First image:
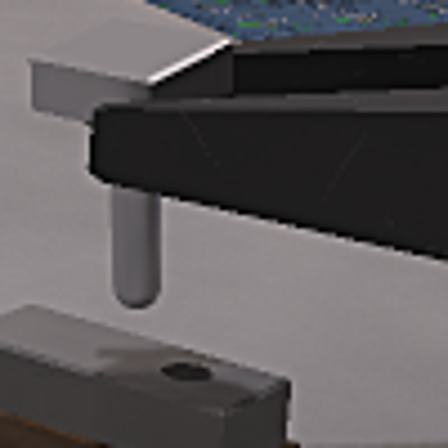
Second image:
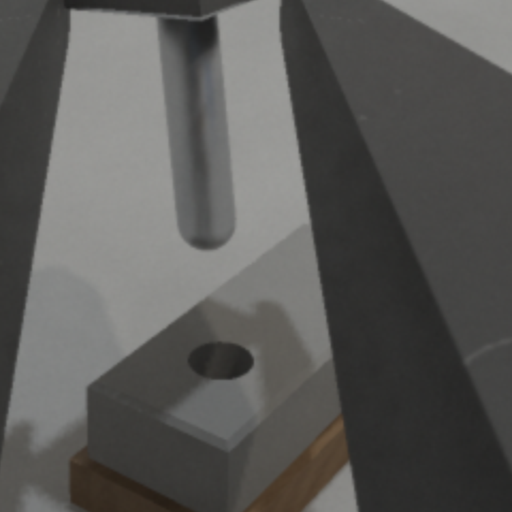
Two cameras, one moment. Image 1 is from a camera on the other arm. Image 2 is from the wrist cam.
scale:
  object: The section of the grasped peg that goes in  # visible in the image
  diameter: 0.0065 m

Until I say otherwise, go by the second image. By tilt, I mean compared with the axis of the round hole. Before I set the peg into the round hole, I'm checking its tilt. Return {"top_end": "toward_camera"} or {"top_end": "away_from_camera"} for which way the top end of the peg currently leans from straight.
{"top_end": "away_from_camera"}

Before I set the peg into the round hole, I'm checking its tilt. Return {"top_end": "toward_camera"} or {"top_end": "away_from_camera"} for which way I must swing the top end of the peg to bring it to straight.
{"top_end": "toward_camera"}

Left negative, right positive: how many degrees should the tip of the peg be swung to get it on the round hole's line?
-6°

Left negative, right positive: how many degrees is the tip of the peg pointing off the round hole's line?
6°

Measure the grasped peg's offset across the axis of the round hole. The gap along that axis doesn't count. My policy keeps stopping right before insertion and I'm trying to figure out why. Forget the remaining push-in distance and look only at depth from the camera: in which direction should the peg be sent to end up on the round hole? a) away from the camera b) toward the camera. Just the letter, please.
b

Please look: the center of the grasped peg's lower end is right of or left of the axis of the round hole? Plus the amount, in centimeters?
Left, 0.14 cm

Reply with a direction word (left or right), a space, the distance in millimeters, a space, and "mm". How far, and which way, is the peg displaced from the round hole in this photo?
left 1.4 mm
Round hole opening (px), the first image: (187, 372)
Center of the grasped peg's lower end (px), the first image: (137, 307)
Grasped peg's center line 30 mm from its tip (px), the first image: (132, 89)
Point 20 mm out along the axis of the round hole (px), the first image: (201, 228)
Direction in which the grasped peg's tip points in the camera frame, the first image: [0.03, 0.90, 0.43]
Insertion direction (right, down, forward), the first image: [-0.08, 0.94, 0.34]
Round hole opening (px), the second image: (221, 360)
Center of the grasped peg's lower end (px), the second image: (209, 248)
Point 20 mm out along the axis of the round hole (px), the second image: (223, 189)
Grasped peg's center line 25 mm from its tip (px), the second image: (187, 25)
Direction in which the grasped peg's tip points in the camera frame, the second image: [0.09, 0.97, 0.21]
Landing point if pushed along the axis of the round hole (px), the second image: (208, 321)
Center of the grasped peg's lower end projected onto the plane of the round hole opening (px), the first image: (132, 372)

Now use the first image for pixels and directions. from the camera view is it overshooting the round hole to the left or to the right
to the left

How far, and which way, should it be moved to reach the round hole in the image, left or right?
7.4 mm right
